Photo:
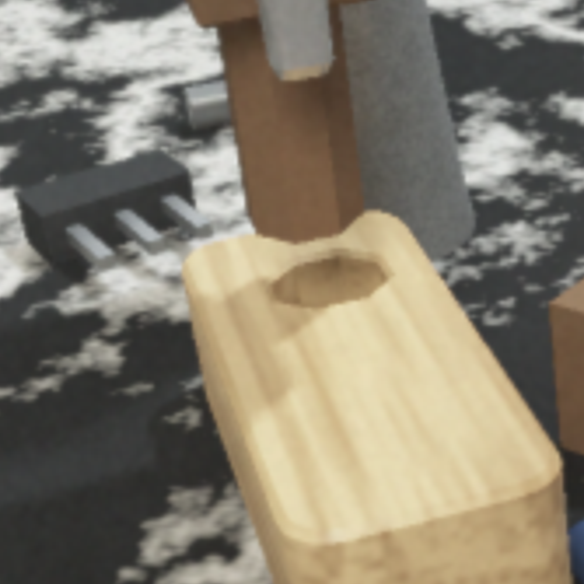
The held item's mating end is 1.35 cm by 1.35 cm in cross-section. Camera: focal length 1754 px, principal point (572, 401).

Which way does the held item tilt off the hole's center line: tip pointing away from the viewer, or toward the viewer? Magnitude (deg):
away, 6 degrees

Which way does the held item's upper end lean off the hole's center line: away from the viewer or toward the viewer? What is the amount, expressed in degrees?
toward, 6 degrees

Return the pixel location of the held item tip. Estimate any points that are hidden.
(305, 212)

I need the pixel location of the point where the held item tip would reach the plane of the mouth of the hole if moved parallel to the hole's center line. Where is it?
(316, 280)

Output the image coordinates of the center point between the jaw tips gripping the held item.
(278, 43)

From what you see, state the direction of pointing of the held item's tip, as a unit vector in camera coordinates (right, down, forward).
[0.03, 0.80, 0.60]

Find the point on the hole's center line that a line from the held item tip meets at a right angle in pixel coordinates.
(317, 209)

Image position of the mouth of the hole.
(328, 277)

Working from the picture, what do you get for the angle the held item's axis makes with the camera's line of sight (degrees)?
60 degrees

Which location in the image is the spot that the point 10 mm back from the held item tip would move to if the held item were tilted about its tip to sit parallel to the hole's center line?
(293, 136)

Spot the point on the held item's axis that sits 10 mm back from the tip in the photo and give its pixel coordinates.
(295, 140)

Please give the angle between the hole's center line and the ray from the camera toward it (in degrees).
64 degrees

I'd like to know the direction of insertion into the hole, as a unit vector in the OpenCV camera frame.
[0.07, 0.85, 0.52]

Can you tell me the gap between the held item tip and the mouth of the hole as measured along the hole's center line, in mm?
9.3 mm
